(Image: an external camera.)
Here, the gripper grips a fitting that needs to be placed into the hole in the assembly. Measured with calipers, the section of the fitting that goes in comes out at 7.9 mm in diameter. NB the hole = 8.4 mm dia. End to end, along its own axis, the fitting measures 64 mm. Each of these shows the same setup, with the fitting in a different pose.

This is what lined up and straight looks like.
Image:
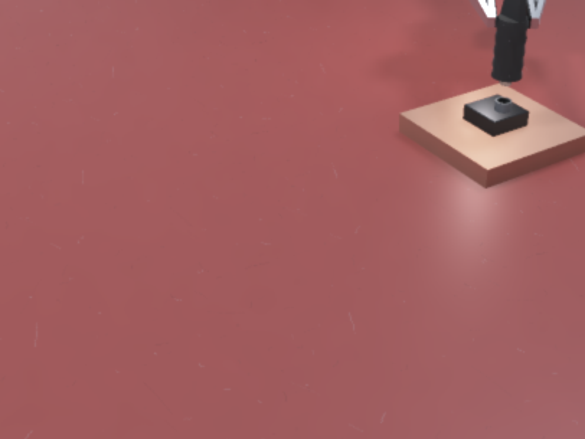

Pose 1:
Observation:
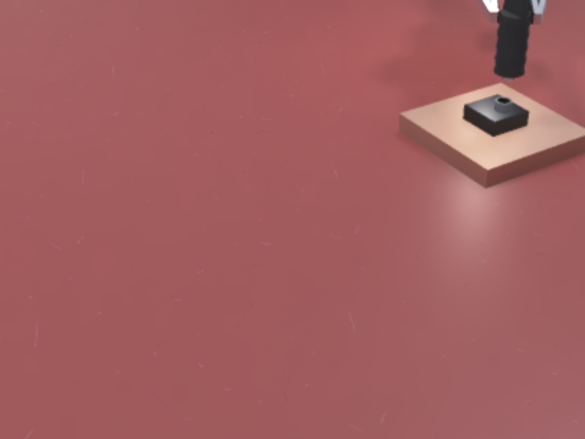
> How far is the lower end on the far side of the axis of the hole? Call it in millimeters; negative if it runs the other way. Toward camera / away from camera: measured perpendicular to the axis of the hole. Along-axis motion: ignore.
-4

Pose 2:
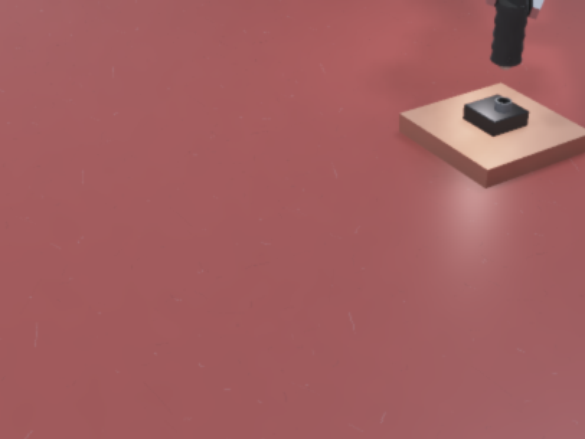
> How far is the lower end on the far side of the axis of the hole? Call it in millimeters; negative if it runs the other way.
-4

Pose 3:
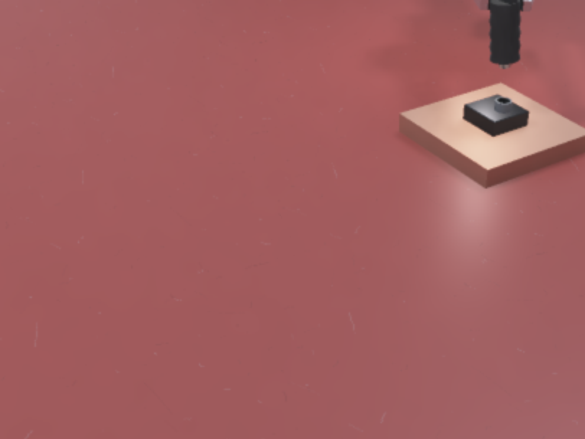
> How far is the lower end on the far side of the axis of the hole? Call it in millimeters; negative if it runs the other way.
+17

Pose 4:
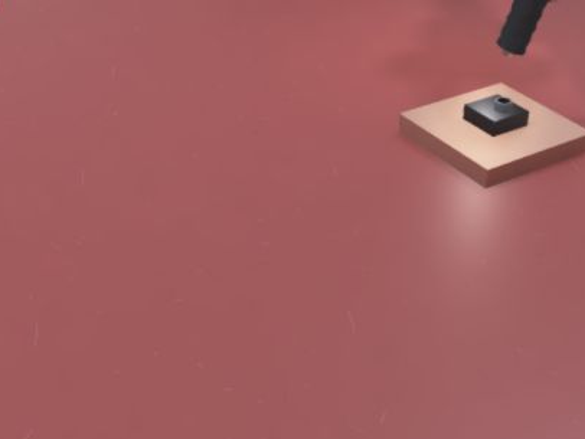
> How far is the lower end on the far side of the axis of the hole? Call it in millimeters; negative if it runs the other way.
+9

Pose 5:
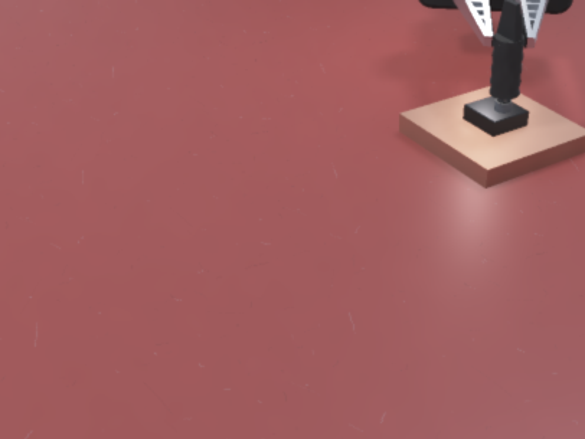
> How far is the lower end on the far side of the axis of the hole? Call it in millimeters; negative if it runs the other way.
0
